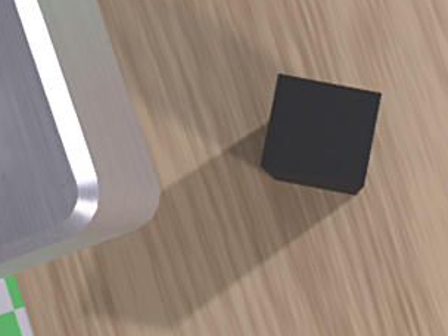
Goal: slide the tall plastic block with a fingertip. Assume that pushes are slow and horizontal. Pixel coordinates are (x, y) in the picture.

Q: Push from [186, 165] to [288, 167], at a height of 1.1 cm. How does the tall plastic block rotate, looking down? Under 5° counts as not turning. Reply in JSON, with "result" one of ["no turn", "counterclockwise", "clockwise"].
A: {"result": "counterclockwise"}
